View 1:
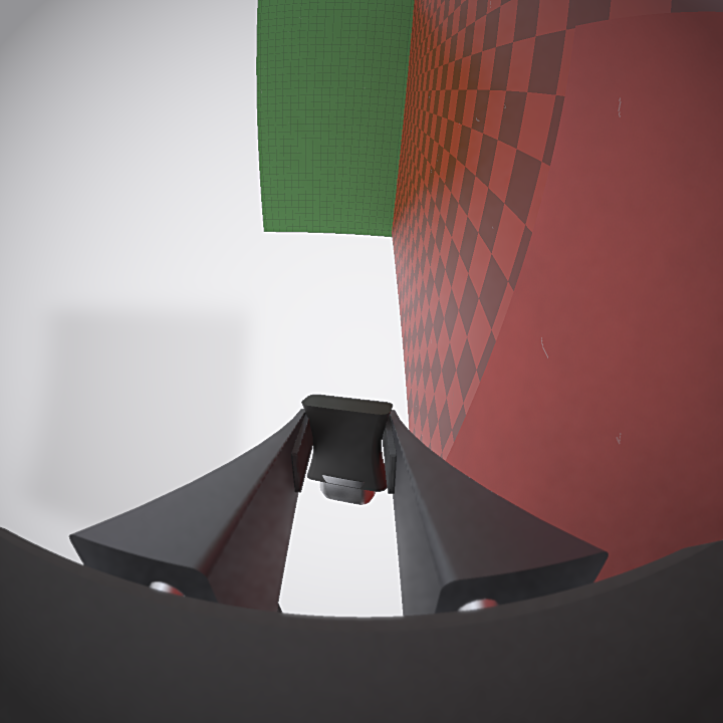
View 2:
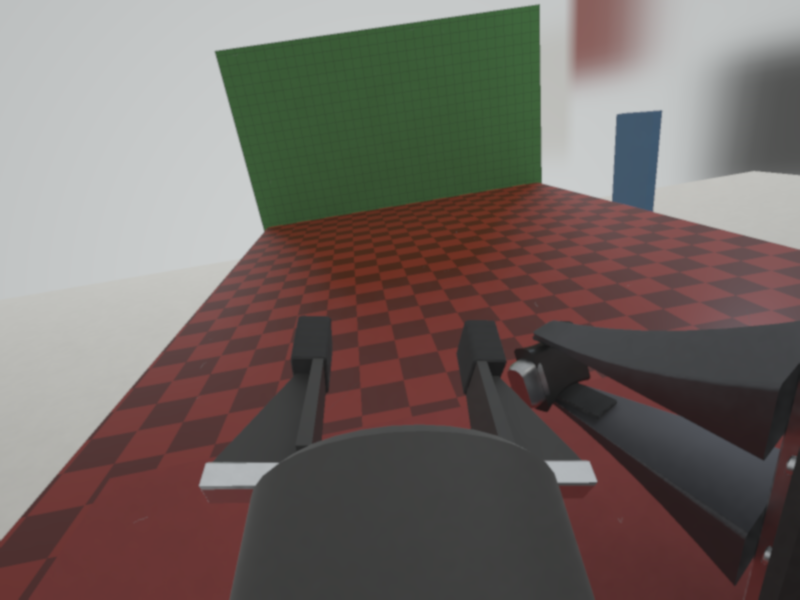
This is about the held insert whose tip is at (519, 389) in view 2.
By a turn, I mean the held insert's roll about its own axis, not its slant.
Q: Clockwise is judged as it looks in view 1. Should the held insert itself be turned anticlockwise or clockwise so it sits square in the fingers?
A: Anticlockwise

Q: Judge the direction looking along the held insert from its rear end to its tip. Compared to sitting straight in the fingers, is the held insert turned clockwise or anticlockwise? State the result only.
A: Clockwise

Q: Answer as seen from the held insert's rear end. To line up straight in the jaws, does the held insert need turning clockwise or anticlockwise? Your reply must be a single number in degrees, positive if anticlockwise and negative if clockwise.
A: 16

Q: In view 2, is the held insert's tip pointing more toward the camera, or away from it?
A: Toward

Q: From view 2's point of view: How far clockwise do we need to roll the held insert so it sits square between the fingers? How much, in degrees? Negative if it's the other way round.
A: 16
